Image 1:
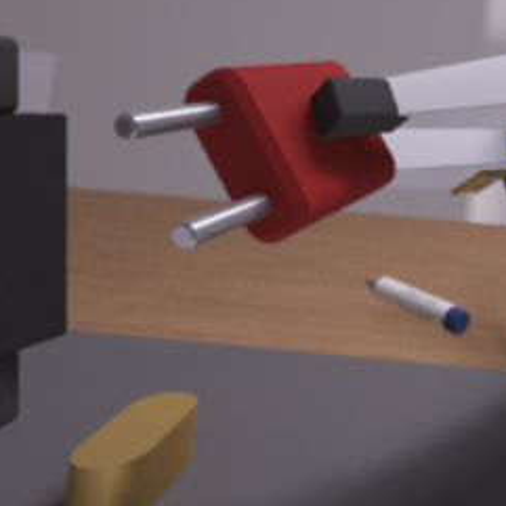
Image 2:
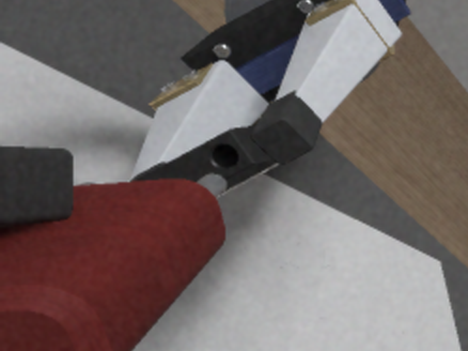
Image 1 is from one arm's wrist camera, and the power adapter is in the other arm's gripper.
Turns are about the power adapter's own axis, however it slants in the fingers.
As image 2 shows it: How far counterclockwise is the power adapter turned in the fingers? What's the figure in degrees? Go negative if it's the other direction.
5
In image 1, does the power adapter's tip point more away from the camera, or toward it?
toward
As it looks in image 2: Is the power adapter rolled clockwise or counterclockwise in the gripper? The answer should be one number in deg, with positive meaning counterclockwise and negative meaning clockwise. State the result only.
5
